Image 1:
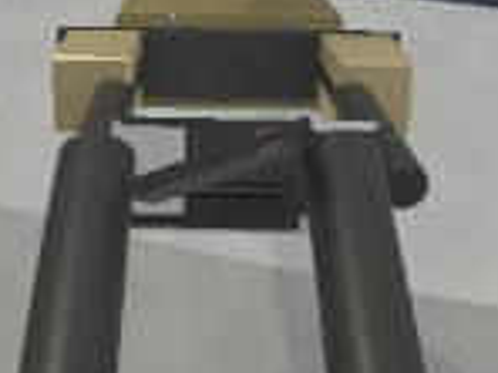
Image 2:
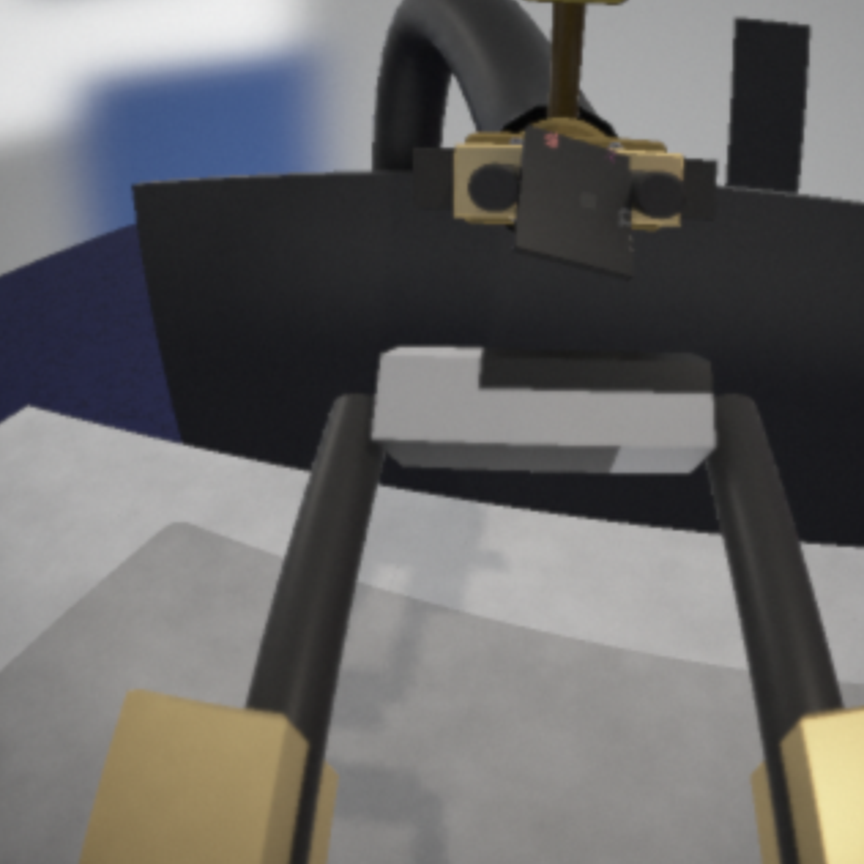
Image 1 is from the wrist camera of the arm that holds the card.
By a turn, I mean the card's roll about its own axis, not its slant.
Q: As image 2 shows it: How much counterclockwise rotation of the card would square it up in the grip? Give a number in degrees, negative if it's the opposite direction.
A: 19
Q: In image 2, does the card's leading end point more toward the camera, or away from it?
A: Toward
